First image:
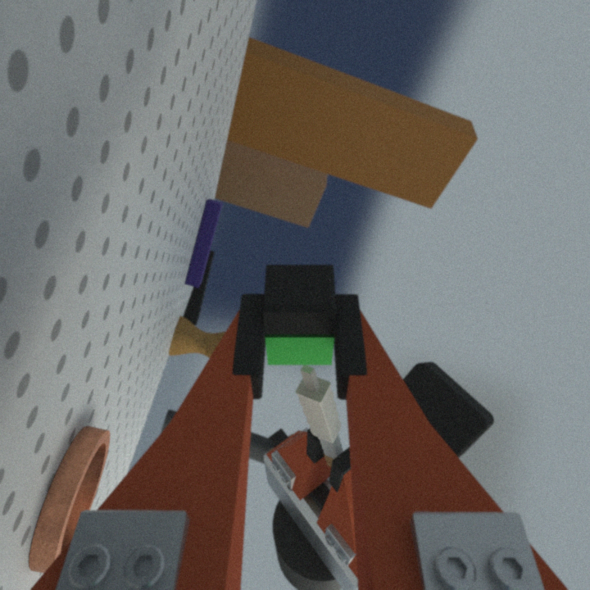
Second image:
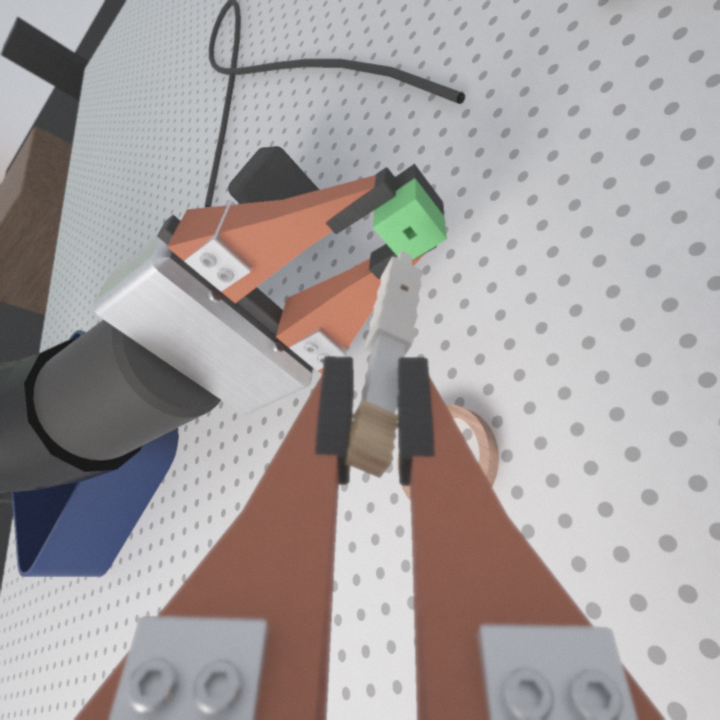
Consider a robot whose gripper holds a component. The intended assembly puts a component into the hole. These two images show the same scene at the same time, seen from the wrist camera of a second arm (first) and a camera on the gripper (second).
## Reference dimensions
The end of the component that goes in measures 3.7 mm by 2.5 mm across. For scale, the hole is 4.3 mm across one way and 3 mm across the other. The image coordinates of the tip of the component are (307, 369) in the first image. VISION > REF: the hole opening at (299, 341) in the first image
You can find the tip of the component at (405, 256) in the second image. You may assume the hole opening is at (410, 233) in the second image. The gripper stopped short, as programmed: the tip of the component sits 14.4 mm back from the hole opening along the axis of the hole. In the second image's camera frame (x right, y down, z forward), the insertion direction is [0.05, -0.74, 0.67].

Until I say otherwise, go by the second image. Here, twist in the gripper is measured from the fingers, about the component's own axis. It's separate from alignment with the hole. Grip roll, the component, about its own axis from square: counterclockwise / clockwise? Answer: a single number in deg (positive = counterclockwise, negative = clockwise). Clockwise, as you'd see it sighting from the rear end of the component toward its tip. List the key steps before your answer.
Across its tip, its midline runs from (399, 253) to (410, 258)
Square in the fingers, that would run from (399, 255) to (411, 256)
So it's rolled about 25° clockwise
Answer: -25

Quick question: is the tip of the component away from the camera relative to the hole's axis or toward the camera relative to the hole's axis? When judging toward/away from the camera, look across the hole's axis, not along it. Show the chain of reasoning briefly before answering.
The second image: tip at (405, 256), hole at (410, 233)
The first image: tip at (307, 369), hole at (299, 341)
Let g be the gap along the axis, d the offset away from the second image's camera, and s the offset to the right in the second image
s ≈ -1.5 mm
In the second image it looks 6.5 mm out along the axis: 0.55 g + 0.83 d + 0.01 s = 6.5
In the first image it looks 2.4 mm across the axis (right is positive): -0.82 d - 0.57 s = 2.4
Solving: g = 14.7 mm, d = -1.9 mm
Answer: Toward

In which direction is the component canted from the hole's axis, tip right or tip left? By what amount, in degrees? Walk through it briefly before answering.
Tip at (405, 256)
50 mm back along its center line: (386, 356)
If it were straight, that would be at (406, 382)
The difference has a component of 18.4 px left
At about 4.32 px/mm, that's 18.4 / 4.32 = 4.3 mm
Its rear end leans asin(4.3 / 50) = 5° that way, so its tip points right
Answer: 5 deg right

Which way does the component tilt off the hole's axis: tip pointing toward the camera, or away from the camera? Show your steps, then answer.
If it were straight, the component would be seen about 36° from end-on
It's seen about 27° from end-on
Its rear end leans 36 - 27 = 9° toward the camera, so its tip points away from the camera
Answer: Away

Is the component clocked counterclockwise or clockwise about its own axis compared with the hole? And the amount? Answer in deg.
28 deg counterclockwise

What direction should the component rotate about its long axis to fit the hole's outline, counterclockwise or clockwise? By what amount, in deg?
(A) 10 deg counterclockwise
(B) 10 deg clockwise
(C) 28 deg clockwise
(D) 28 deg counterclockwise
C
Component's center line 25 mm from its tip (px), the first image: (318, 405)
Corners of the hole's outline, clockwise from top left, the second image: (402, 231), (410, 226), (417, 235), (409, 240)
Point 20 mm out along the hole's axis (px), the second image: (410, 272)
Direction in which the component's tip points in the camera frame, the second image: [0.15, -0.62, 0.77]
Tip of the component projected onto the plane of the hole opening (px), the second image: (405, 228)
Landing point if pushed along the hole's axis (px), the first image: (307, 341)
